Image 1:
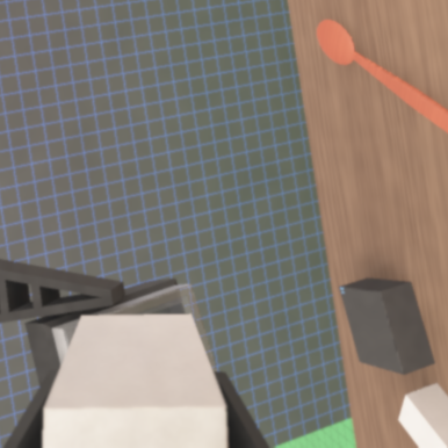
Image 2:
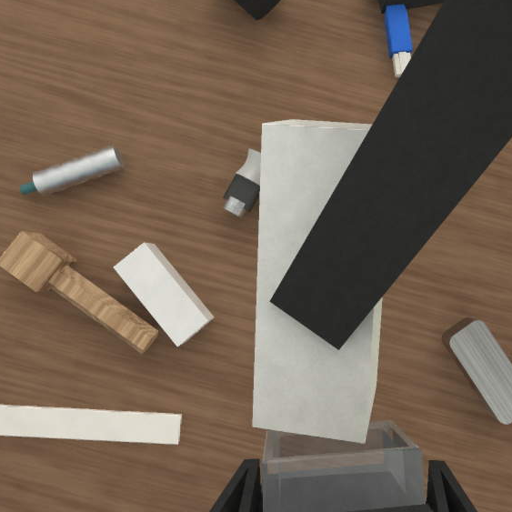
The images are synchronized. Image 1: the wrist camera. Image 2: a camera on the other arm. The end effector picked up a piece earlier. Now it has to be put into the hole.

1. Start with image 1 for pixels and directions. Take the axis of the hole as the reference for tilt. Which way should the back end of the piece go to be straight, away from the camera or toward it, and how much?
Away from the camera, 17.7 degrees.
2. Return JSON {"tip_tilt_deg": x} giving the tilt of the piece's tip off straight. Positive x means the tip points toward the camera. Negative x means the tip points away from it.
{"tip_tilt_deg": -17.7}
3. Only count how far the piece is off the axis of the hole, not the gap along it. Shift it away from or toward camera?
Away
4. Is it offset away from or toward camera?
Toward
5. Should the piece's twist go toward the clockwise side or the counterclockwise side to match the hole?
counterclockwise
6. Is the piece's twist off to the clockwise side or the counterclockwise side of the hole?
clockwise
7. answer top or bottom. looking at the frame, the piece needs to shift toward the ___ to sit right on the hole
bottom
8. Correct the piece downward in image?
Yes
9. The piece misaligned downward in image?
No
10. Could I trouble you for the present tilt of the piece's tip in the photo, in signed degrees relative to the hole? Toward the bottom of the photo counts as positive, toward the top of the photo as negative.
-14.1°
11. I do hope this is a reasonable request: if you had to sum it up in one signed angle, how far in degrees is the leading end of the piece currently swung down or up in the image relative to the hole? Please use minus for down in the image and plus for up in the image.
+14.1°
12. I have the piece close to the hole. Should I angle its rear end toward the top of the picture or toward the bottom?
Top
